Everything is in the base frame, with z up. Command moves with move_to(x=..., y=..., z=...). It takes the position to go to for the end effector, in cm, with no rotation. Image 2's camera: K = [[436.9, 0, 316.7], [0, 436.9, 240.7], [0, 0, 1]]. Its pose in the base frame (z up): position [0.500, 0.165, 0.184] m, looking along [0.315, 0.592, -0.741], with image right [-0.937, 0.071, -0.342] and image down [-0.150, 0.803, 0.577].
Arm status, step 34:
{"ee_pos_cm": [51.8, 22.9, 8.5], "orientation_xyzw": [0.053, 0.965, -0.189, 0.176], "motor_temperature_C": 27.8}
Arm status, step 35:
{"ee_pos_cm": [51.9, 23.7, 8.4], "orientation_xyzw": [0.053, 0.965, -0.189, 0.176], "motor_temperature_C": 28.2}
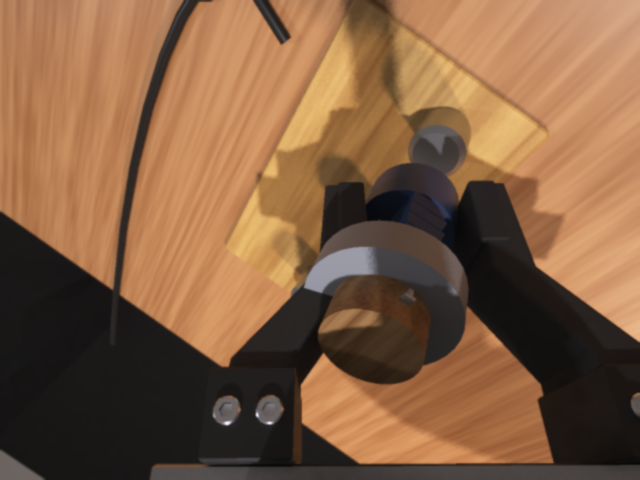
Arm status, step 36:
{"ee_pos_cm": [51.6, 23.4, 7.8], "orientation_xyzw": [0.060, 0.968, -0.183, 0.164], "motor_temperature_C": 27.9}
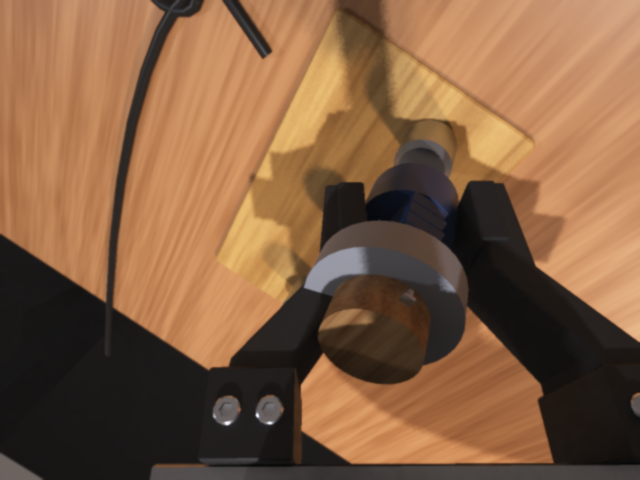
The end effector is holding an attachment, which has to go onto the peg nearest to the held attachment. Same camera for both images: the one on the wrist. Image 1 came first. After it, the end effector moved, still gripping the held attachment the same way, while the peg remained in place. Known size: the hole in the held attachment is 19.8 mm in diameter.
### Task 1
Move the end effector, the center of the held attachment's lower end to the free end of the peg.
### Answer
move_to(x=51.7, y=23.3, z=5.9)
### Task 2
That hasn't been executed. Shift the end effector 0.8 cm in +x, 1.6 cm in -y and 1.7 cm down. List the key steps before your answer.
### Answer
Now at [51.6, 23.4, 7.8]
Move by [0.8, -1.6, -1.7]
x: 51.6 + 0.8 = 52.4
y: 23.4 - 1.6 = 21.8
z: 7.8 - 1.7 = 6.1
=> move_to(x=52.4, y=21.8, z=6.1)
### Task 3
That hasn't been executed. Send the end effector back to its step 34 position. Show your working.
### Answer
Now at [51.6, 23.4, 7.8]
Move by [0.2, -0.5, 0.7]
x: 51.6 + 0.2 = 51.8
y: 23.4 - 0.5 = 22.9
z: 7.8 + 0.7 = 8.5
=> move_to(x=51.8, y=22.9, z=8.5)
